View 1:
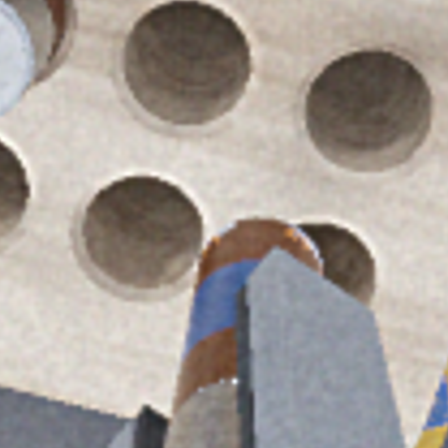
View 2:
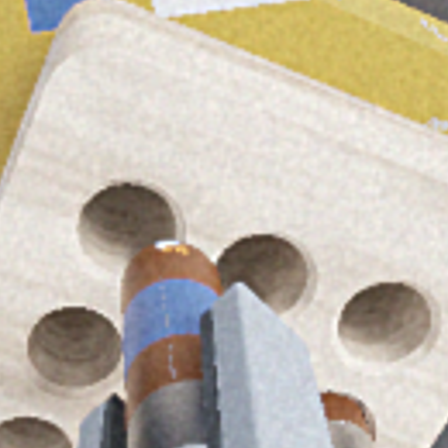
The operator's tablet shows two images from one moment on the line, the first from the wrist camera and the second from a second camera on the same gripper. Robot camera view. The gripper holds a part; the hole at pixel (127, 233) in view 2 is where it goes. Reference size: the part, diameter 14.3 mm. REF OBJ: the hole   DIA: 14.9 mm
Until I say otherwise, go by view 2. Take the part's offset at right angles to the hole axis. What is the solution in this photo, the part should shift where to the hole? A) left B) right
A

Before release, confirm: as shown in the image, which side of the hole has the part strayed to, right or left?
Right

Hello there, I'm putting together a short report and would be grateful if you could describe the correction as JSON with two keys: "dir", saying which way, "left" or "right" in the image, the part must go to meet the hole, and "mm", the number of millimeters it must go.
{"dir": "left", "mm": 5.8}

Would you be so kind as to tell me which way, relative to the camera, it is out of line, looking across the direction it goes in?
Away from the camera
